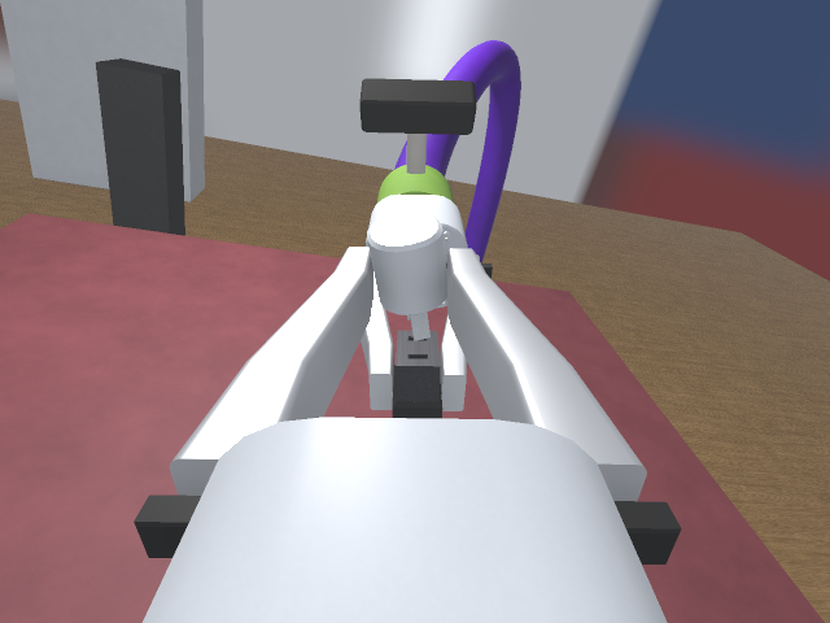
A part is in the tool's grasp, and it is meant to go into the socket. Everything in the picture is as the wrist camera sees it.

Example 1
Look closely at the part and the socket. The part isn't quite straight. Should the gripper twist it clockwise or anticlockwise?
clockwise
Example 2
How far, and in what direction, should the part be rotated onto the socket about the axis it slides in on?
11 degrees clockwise
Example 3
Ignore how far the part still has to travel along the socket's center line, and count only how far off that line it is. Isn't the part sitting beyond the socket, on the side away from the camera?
No
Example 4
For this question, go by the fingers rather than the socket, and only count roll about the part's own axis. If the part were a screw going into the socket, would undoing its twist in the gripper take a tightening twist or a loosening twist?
It would take a tightening twist of 12 degrees.
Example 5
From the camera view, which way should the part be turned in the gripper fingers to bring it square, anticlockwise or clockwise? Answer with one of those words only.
clockwise
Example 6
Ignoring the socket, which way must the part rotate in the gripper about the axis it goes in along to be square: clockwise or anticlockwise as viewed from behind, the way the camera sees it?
clockwise
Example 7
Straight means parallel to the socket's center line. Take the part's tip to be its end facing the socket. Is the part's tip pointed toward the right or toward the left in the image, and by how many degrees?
Toward the right, 7°
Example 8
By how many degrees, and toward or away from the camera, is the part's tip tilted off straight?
9 degrees, away from the camera.
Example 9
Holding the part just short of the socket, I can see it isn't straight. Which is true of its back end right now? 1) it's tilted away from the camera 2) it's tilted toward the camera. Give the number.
2
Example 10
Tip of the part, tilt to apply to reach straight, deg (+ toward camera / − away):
9°
